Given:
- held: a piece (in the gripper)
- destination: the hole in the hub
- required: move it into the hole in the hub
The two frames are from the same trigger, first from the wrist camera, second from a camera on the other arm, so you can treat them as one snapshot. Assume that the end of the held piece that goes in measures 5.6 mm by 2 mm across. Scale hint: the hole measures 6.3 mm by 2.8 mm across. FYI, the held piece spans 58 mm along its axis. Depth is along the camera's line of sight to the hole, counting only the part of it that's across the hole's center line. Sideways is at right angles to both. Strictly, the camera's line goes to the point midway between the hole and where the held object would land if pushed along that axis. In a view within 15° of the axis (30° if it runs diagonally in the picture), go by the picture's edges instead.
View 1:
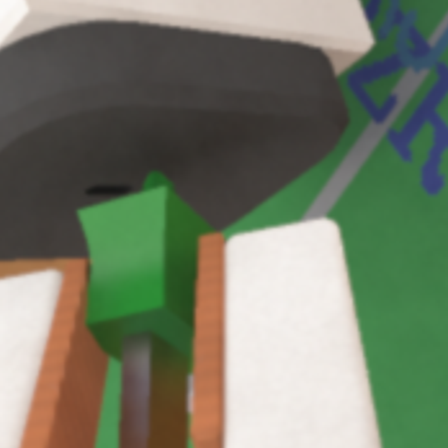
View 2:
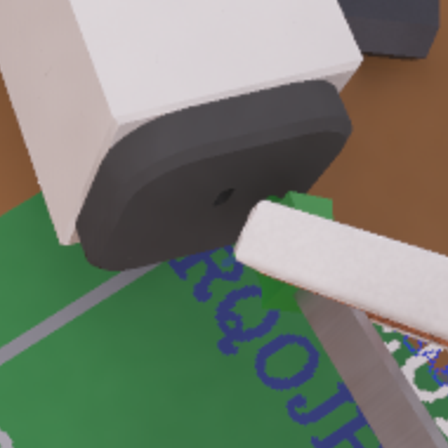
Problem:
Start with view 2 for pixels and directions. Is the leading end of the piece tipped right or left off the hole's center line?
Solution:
Left
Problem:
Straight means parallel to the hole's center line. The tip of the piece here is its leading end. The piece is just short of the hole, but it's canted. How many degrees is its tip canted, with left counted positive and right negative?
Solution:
+7°
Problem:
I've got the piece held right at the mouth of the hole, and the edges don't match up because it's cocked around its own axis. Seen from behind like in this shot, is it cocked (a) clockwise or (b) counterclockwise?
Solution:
a
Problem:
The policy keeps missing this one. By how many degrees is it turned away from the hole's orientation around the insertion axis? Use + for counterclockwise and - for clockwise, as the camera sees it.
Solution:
-28°
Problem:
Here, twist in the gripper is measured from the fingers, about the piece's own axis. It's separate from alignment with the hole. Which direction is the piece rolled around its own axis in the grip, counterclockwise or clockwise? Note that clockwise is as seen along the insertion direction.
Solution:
Counterclockwise
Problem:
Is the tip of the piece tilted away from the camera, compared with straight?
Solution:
Yes
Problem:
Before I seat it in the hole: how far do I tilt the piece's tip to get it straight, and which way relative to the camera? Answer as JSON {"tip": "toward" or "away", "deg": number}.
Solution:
{"tip": "toward", "deg": 16}
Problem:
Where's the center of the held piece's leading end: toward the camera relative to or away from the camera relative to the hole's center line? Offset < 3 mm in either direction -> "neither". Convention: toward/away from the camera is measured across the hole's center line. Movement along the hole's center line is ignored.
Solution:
Away
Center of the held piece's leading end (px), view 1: x=161, y=179
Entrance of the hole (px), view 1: x=109, y=190
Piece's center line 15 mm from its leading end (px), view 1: x=157, y=308
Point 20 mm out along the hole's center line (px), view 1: x=149, y=362
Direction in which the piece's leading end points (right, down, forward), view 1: [-0.02, -0.78, 0.62]
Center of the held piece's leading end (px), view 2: x=265, y=202
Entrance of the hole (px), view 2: x=223, y=197
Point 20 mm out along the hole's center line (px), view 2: x=262, y=297
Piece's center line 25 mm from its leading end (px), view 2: x=329, y=306
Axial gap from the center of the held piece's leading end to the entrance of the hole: 2 mm
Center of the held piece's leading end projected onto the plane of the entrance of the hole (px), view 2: x=261, y=191
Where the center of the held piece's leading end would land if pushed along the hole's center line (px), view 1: x=156, y=159
